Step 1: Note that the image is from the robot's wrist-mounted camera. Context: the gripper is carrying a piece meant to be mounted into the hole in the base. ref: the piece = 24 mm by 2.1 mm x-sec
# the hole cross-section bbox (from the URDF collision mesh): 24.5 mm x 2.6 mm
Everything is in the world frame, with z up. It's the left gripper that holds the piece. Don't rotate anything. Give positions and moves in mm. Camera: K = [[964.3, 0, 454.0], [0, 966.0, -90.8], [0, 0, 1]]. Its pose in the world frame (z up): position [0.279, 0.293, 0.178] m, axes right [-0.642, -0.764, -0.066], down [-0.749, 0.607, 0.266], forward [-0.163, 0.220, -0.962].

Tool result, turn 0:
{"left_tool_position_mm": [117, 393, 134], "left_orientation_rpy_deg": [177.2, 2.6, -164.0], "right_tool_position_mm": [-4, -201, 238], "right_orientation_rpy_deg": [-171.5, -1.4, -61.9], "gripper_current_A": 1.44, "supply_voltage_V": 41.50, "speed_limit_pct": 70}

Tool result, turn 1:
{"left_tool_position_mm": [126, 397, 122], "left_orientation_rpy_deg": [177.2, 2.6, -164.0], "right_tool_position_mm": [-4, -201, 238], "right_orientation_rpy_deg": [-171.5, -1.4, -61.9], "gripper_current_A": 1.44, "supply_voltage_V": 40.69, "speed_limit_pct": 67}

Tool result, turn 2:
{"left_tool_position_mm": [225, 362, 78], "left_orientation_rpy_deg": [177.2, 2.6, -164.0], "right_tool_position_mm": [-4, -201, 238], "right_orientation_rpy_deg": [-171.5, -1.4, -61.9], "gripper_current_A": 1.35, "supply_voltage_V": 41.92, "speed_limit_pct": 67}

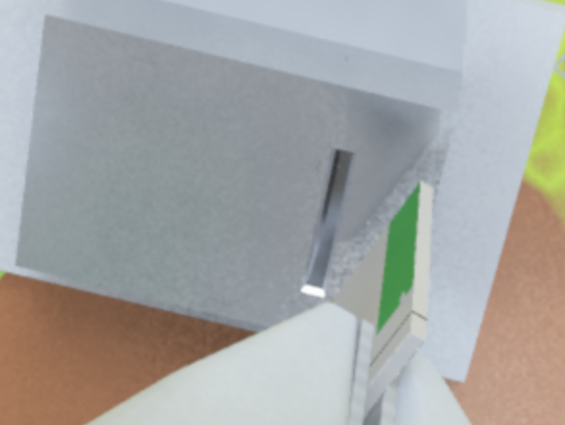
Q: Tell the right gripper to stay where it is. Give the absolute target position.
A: [-4, -201, 238]
